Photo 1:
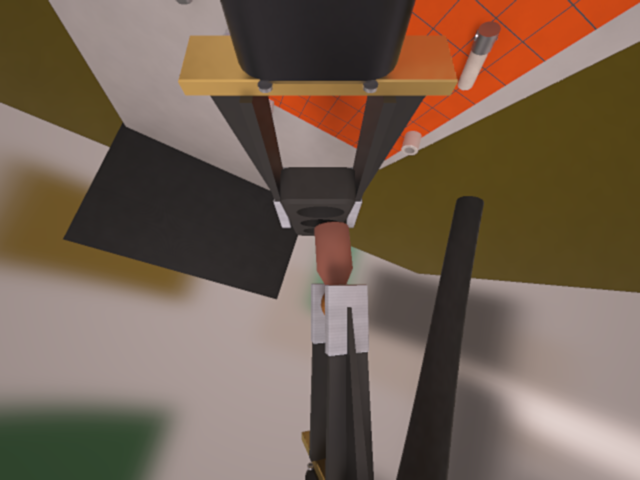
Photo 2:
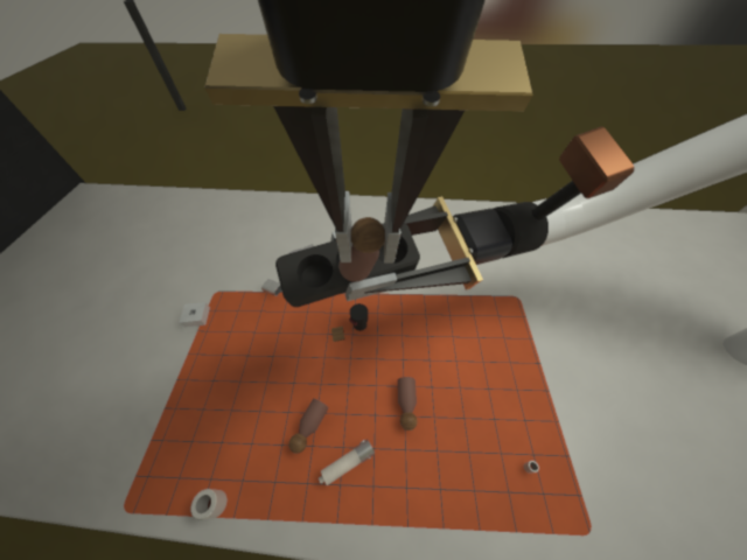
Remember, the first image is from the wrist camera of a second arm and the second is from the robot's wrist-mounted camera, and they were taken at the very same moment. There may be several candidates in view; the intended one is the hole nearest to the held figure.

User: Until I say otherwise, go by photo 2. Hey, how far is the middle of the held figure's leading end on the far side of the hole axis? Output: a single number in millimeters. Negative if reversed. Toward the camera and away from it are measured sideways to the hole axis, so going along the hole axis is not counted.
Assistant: -8.3

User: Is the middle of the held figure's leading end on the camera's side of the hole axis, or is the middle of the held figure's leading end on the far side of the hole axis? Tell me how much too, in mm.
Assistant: Camera's side, 8.3 mm

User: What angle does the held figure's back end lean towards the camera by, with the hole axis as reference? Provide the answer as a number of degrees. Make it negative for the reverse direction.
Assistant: 1

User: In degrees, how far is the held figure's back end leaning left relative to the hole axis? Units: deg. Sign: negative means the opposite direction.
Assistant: -11

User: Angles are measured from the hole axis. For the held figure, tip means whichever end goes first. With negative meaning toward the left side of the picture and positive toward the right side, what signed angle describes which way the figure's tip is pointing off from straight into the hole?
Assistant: -11°
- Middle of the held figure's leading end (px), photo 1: [331, 227]
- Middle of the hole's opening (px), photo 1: [320, 223]
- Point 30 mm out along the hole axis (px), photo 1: [320, 265]
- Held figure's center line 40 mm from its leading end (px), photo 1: [335, 283]
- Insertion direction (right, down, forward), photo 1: [0.00, -0.99, 0.13]
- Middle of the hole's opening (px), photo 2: [353, 259]
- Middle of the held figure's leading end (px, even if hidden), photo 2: [354, 267]
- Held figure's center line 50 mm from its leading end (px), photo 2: [366, 238]
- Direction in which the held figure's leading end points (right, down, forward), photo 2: [-0.20, 0.33, 0.92]
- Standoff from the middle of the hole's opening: 3.0 mm
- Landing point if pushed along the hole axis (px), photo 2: [355, 268]
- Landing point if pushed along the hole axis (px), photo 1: [331, 223]
